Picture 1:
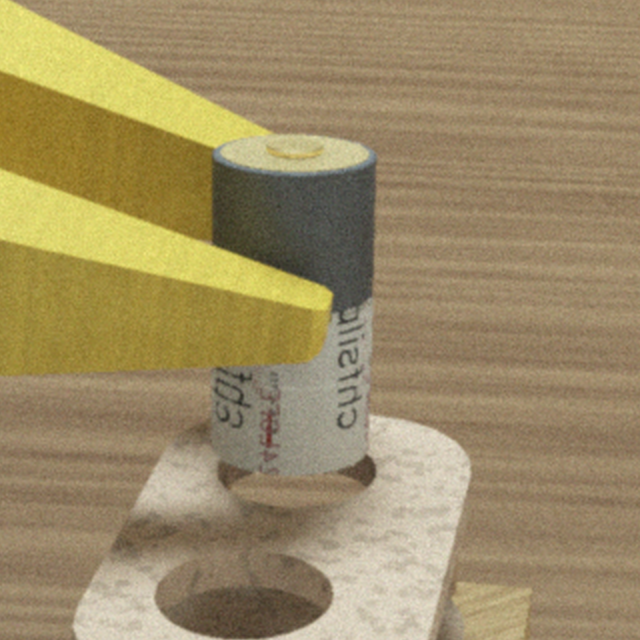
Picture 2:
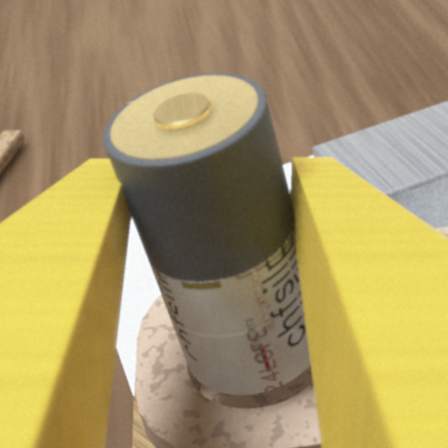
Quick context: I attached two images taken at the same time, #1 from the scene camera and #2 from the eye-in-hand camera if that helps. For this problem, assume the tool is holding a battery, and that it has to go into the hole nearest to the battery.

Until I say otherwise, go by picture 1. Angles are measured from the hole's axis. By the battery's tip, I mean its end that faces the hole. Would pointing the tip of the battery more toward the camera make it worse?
Yes

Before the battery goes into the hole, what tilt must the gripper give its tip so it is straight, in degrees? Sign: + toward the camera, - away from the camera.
-4°

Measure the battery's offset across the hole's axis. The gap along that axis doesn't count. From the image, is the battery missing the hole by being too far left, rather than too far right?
Yes
